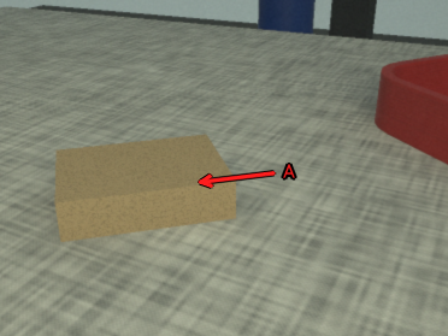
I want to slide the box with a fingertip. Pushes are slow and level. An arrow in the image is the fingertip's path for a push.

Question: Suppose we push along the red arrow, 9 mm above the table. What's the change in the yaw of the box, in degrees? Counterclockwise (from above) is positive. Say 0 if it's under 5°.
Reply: 0
